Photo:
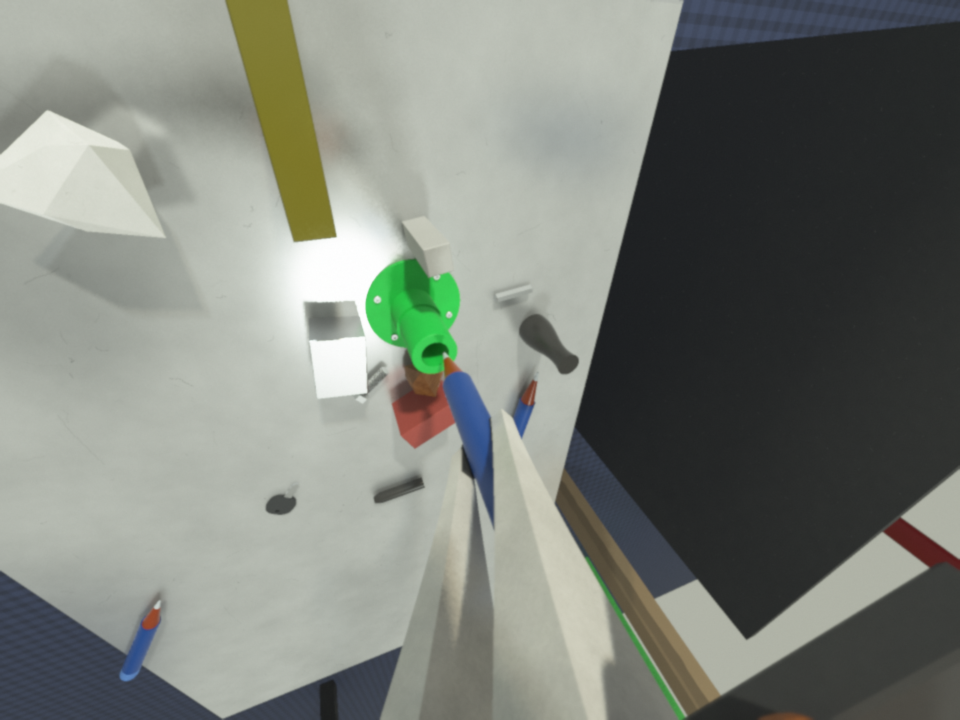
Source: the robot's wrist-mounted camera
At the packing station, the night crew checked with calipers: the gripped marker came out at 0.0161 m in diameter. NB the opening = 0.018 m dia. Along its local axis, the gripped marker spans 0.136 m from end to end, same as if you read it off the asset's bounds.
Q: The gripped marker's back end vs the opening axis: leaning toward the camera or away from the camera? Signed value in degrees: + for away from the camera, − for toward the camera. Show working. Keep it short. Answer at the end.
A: If it were straight, the gripped marker would be seen about 38° from end-on
It's seen about 30° from end-on
Its back end leans 38 - 30 = 8° toward the camera, so its leading end points away from the camera
Answer: -8

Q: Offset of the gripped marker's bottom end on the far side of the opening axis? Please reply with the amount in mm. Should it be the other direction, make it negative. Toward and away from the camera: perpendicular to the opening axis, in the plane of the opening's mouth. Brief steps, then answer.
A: Leading end at (444, 353), opening at (435, 354)
Gap along the axis ≈ 6.7 mm
Pushed straight in, it lands at (441, 348)
Its miss has a component of 3.3 px toward the camera
Scale that way ≈ 1.29 px/mm
Offset = 3.3 / 1.29 = 2.6 mm
Answer: -2.6

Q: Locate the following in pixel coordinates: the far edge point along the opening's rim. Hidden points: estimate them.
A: (440, 364)

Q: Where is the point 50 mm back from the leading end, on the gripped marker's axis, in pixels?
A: (464, 399)

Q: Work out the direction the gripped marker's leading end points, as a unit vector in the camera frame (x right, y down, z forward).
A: [-0.25, -0.47, 0.84]

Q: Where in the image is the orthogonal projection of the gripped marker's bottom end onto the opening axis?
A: (438, 360)

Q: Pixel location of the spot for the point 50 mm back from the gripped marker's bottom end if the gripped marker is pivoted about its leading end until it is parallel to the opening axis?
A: (473, 407)

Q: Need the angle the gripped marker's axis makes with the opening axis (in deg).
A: 9°
